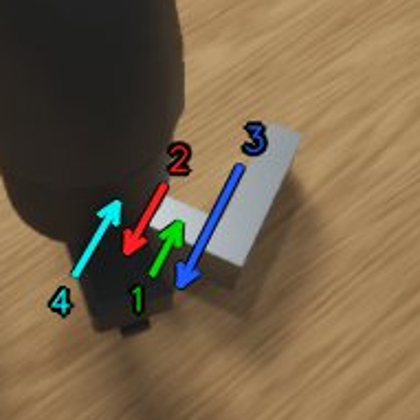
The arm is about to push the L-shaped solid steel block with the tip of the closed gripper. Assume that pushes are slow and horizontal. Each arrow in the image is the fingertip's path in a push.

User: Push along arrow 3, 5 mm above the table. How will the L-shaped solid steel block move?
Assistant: It slides along with almost no turn.
